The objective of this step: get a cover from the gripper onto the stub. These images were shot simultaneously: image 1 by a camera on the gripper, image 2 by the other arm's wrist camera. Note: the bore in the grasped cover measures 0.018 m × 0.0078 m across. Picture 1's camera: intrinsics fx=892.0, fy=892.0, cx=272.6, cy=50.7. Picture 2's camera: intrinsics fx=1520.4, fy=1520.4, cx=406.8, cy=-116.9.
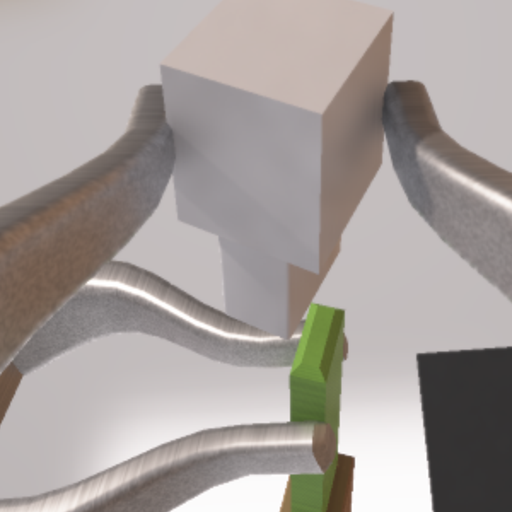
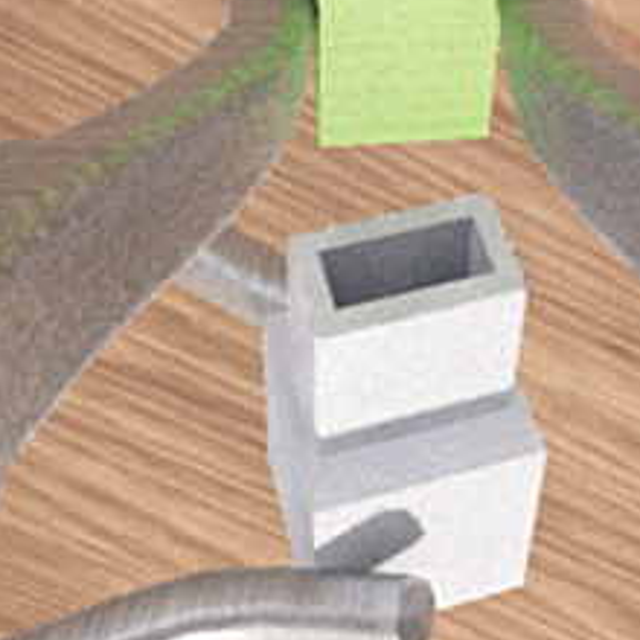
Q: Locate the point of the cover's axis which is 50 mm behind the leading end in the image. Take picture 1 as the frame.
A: (281, 74)
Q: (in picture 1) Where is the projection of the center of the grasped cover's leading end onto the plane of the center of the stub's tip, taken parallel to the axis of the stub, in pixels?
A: (285, 326)
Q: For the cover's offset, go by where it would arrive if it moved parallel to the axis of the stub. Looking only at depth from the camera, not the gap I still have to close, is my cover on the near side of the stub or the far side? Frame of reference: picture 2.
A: It's on the near side.
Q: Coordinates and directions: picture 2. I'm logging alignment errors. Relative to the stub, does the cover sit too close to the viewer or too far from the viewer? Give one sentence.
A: It sits too close to the viewer.
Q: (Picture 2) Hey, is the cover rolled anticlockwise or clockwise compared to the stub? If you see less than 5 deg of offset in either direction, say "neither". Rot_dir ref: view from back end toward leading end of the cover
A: clockwise
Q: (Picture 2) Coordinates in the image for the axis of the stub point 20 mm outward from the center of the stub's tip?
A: (394, 240)
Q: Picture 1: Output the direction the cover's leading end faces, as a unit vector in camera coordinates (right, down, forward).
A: [0.02, 0.80, 0.60]
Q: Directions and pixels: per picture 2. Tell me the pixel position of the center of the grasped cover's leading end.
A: (406, 261)
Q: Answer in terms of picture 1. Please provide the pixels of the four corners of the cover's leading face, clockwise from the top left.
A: (280, 225), (342, 248), (289, 342), (222, 314)
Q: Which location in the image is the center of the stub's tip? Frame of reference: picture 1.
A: (318, 335)
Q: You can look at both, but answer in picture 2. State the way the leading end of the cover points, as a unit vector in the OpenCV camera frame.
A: [0.03, -0.76, -0.65]
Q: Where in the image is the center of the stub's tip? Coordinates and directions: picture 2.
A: (400, 126)
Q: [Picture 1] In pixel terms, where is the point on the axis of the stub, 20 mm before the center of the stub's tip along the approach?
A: (319, 269)
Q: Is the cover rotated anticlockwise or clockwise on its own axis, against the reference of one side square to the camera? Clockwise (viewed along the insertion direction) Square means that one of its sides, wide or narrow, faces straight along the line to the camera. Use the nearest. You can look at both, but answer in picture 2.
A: clockwise
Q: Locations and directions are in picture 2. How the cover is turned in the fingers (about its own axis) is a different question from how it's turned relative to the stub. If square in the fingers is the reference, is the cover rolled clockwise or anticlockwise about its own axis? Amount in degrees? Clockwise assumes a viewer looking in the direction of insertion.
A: clockwise, 27 deg
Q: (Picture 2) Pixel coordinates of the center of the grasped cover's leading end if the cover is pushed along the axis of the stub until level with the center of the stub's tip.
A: (411, 178)
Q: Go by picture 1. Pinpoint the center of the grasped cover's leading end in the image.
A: (284, 280)
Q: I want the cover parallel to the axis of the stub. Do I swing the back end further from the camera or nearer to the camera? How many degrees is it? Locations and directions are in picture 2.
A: 0 deg
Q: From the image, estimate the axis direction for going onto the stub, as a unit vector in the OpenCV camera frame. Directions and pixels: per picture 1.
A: [0.02, 0.80, 0.60]
